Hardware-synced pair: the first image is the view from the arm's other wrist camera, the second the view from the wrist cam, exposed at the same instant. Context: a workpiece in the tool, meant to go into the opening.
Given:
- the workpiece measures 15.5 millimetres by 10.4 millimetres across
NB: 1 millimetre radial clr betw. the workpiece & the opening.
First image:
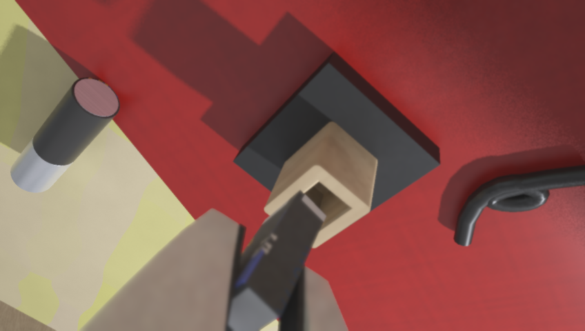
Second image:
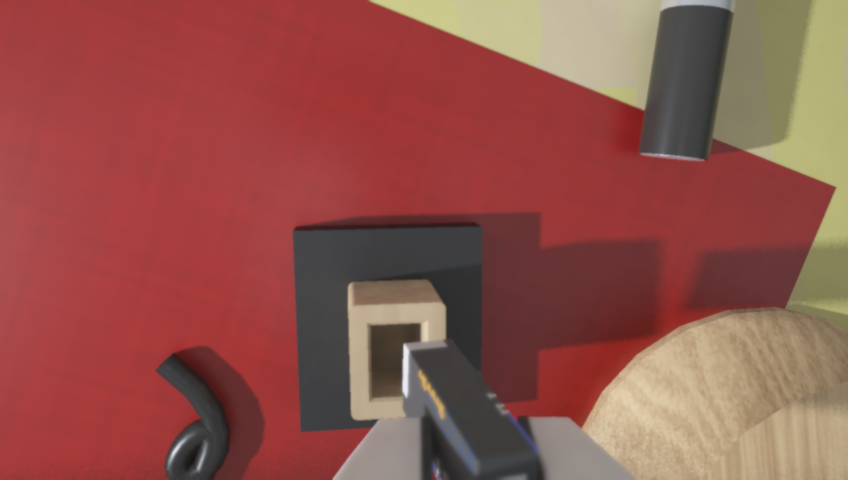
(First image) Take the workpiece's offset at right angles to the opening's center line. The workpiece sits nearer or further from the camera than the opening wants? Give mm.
Nearer, 2.4 mm.
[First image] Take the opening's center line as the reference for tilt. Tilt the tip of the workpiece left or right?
Left
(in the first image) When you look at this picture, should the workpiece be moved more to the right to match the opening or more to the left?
right
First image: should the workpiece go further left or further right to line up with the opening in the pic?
further right
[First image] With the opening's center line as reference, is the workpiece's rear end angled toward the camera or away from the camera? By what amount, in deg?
12° toward
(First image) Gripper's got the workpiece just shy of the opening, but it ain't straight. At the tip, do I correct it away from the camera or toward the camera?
Toward
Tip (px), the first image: (295, 217)
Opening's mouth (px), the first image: (315, 209)
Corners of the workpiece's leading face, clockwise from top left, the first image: (265, 219), (300, 189), (326, 215), (290, 243)
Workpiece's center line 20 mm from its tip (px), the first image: (272, 255)
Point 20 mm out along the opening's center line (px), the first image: (300, 257)
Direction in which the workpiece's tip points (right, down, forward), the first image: [0.28, -0.37, 0.88]
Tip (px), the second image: (426, 373)
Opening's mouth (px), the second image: (398, 361)
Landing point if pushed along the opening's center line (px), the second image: (421, 360)
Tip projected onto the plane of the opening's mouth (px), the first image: (301, 199)
